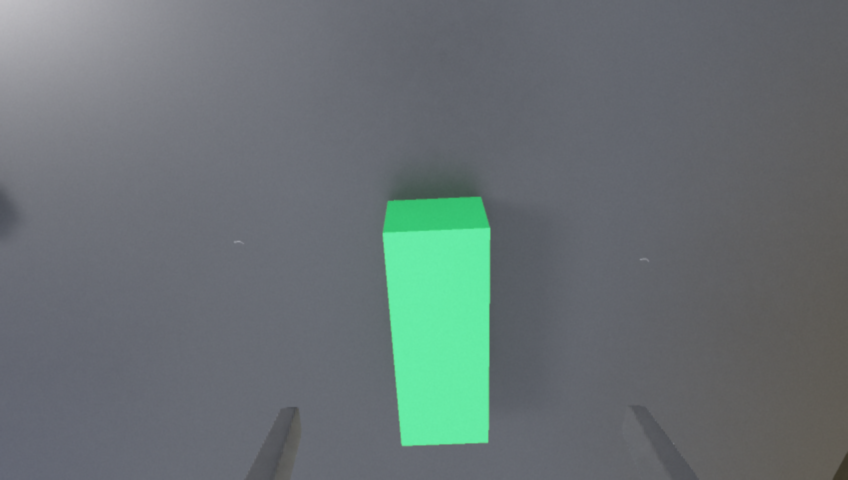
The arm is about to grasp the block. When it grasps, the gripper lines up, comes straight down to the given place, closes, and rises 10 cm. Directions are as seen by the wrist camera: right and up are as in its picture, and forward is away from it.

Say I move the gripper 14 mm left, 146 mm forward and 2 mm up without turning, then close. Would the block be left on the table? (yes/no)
no

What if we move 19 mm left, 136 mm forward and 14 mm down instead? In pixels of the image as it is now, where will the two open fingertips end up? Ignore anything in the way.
(327, 354) and (486, 354)

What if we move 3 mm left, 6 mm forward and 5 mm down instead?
(293, 429) and (603, 428)
